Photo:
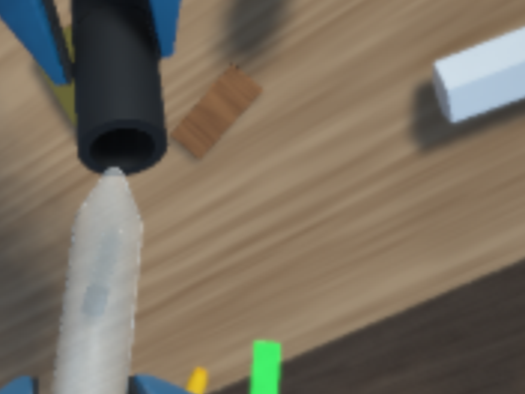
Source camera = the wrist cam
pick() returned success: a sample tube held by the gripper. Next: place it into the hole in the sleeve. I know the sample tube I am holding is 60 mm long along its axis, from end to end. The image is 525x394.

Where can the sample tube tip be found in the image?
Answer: [114, 171]
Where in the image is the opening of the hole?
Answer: [122, 149]
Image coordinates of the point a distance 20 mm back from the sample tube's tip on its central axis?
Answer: [102, 273]
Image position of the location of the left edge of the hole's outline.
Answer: [89, 152]
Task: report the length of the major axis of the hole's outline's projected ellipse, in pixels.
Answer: 66
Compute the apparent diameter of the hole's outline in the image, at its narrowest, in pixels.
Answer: 41
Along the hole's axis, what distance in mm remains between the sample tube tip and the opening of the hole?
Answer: 8.9 mm
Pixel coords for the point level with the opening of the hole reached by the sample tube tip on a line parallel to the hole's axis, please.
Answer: [111, 131]
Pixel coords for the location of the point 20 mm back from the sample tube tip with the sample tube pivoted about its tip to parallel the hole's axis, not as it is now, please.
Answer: [121, 272]
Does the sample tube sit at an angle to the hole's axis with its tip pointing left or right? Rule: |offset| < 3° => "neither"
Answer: Right
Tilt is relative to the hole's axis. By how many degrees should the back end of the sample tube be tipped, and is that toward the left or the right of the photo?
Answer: 9°, toward the right.
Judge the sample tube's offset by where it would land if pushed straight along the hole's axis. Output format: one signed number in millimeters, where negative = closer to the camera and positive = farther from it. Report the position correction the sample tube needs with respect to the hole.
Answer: 5.6
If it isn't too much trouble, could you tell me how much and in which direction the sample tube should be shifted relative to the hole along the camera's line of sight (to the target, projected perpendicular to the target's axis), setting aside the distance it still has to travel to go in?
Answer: 5.6 mm away from the camera
